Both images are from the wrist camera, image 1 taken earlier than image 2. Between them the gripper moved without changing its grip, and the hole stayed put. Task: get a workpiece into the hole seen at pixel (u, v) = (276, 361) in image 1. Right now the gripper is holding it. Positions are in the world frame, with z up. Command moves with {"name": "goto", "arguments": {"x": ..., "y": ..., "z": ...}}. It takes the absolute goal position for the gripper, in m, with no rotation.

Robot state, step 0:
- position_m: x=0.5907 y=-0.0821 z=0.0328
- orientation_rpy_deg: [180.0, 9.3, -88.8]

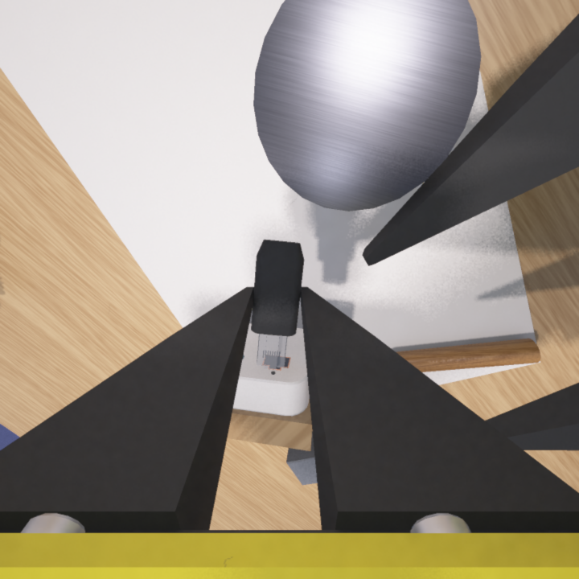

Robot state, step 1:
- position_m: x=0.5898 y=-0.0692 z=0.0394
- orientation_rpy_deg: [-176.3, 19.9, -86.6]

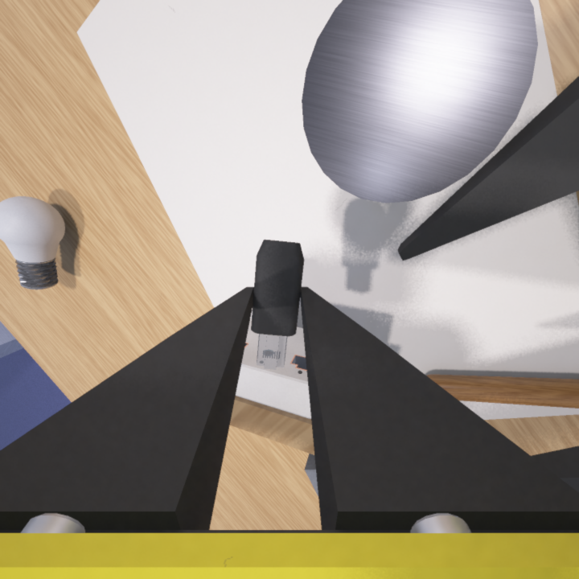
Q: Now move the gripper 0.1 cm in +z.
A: {"name": "goto", "arguments": {"x": 0.5898, "y": -0.0692, "z": 0.0404}}
